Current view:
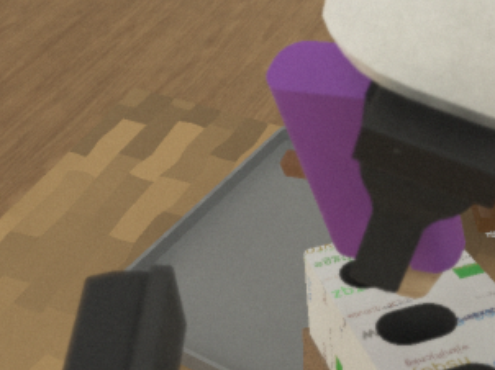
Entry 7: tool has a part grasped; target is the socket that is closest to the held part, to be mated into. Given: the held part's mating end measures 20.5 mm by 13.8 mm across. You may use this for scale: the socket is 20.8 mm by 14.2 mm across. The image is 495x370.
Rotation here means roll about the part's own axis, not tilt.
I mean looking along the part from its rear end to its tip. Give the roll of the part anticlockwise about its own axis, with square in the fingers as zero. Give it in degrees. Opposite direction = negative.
-14
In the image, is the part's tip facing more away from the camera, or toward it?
Away
